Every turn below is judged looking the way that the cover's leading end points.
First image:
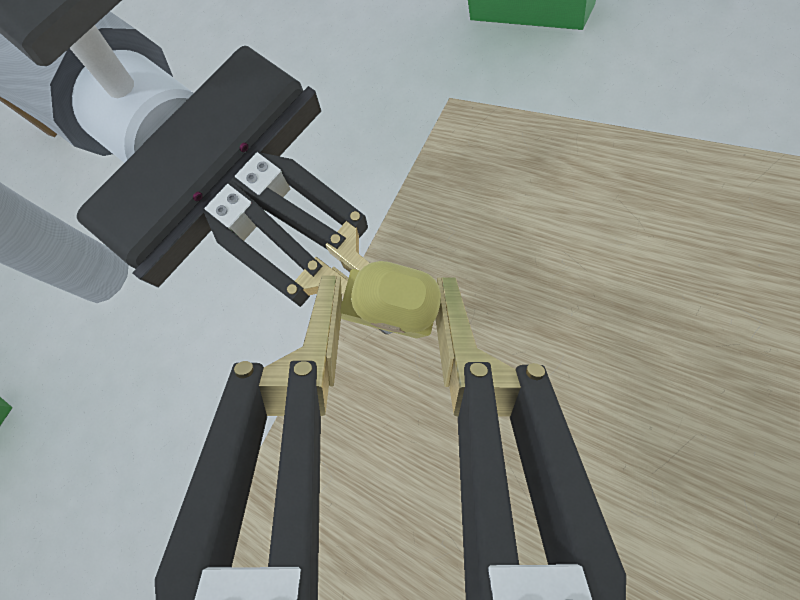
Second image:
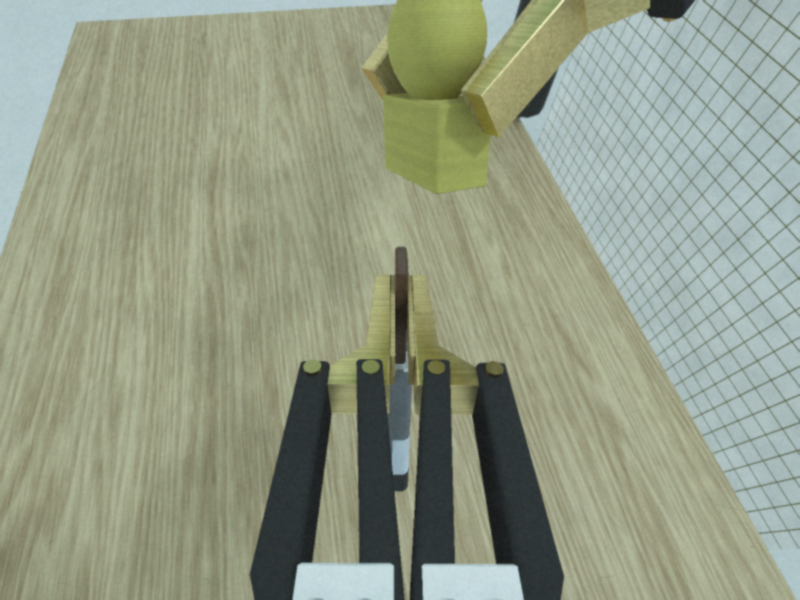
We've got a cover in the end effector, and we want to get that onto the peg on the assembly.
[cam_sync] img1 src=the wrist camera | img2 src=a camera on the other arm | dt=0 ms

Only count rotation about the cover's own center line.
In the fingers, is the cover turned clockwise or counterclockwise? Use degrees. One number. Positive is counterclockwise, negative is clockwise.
-14
